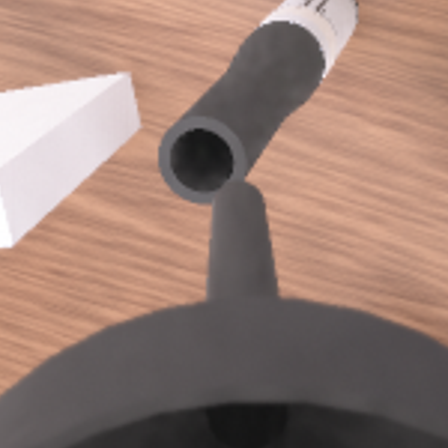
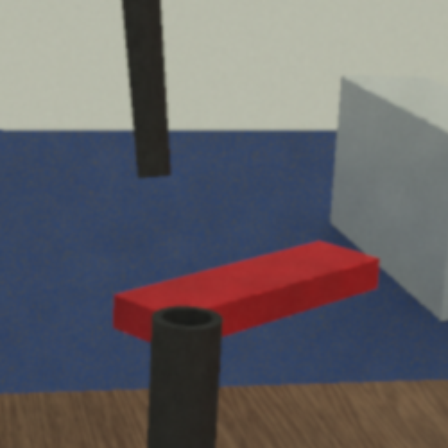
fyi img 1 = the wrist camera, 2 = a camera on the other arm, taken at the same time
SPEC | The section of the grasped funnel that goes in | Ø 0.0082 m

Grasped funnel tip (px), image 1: (238, 205)
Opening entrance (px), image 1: (201, 160)
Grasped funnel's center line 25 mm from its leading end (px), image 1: (242, 287)
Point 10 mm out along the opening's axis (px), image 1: (183, 182)
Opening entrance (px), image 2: (187, 317)
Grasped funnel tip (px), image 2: (154, 176)
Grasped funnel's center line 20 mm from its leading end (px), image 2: (146, 74)
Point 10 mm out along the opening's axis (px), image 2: (189, 267)
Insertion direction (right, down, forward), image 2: [-0.04, 0.97, 0.25]
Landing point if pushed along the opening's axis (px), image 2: (149, 300)
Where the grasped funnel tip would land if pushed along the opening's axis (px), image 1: (277, 145)
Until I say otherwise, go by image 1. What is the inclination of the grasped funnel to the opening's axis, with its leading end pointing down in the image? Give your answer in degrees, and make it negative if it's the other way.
1.4
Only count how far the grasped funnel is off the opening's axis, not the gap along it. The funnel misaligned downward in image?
No
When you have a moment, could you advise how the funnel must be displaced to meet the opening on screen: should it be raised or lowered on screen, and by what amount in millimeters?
Lowered, 3.2 mm
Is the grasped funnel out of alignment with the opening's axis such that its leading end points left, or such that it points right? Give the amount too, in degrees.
13.7° left
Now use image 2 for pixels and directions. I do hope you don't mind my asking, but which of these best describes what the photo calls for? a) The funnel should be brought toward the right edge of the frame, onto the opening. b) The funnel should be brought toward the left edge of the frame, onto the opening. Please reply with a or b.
a
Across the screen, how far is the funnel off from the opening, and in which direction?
7.5 mm to the left
